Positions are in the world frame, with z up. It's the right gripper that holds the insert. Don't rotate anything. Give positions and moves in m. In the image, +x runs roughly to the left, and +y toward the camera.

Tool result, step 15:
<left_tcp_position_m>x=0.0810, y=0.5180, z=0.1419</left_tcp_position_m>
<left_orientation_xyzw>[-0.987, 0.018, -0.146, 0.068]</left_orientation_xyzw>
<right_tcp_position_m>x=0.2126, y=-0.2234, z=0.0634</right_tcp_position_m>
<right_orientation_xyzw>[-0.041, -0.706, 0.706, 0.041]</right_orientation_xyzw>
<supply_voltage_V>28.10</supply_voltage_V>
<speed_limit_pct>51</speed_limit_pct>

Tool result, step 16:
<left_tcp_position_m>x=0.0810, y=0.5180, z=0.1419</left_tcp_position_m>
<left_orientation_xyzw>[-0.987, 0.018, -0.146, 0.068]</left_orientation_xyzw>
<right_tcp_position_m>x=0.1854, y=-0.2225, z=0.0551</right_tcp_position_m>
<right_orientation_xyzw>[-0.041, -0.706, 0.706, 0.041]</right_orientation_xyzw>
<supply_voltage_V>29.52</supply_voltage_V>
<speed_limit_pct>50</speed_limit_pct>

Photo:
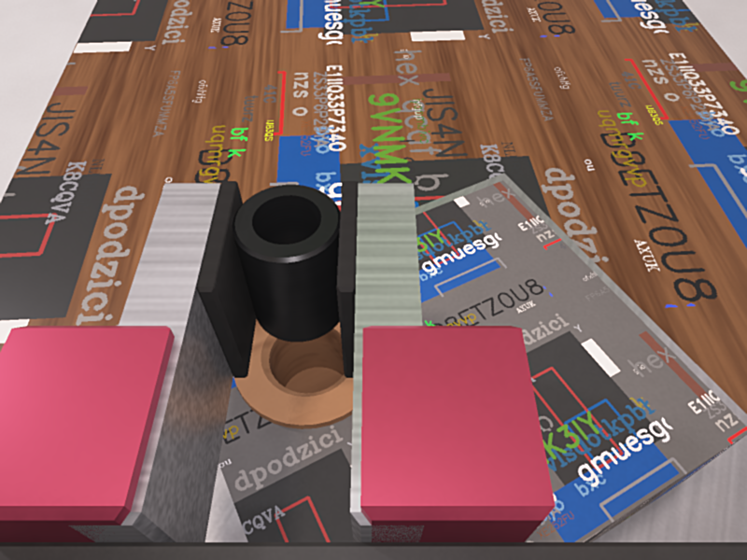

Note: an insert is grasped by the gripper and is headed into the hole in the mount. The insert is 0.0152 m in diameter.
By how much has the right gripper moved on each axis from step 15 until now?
x=-0.0272, y=0.0009, z=-0.0083

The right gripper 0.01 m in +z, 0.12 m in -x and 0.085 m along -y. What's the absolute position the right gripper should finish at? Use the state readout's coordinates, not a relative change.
x=0.0654, y=-0.3075, z=0.0651
